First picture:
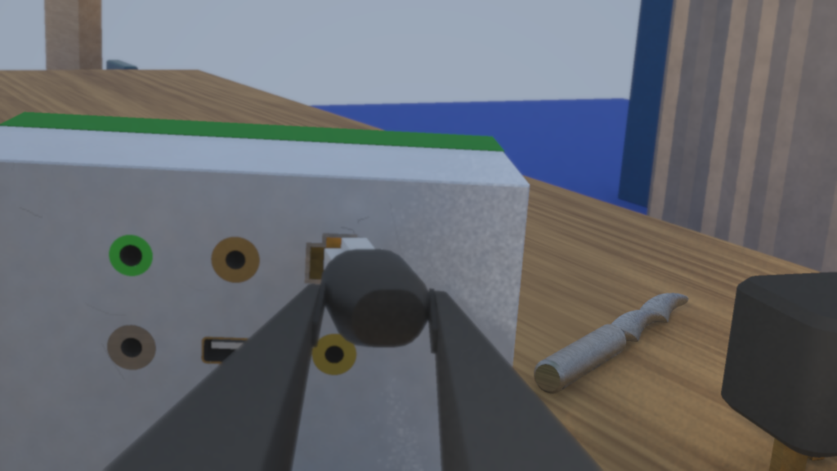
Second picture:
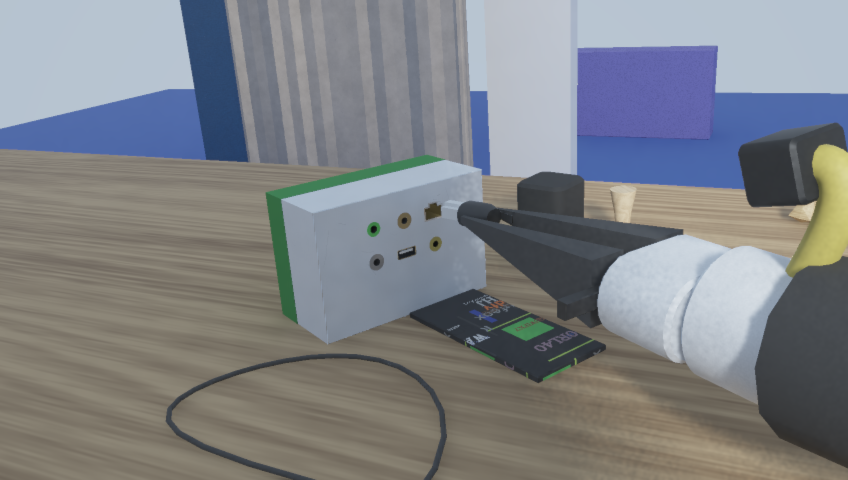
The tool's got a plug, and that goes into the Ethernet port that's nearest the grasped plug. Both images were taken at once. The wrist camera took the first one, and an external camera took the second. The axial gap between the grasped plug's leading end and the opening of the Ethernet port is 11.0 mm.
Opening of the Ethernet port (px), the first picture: (338, 264)
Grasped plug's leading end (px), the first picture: (352, 264)
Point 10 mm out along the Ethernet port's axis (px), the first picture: (338, 278)
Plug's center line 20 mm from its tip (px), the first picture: (371, 292)
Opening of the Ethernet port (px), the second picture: (433, 212)
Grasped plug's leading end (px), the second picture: (447, 209)
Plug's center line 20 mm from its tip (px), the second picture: (472, 214)
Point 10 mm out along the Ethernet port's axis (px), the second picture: (443, 215)
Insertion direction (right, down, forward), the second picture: [-0.59, -0.24, 0.77]
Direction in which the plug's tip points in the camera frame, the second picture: [-0.70, -0.16, 0.69]
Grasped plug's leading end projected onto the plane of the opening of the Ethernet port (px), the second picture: (436, 206)
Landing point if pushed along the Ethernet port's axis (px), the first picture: (352, 249)

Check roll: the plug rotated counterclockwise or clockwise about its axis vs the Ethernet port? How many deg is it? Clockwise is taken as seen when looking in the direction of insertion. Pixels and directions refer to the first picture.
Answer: 0°

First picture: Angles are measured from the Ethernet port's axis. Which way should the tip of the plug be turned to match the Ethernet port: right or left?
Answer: Right

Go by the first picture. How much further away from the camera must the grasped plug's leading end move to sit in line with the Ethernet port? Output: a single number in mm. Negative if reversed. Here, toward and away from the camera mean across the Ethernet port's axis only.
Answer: 3.2

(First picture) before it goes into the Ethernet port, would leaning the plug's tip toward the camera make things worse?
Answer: no

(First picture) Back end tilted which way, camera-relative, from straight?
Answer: Toward the camera.

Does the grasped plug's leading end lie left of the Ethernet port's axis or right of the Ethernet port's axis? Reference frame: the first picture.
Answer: Right

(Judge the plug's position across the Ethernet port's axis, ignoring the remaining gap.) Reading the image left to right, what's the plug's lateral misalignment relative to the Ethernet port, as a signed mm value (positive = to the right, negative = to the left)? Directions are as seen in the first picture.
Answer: +2.9 mm
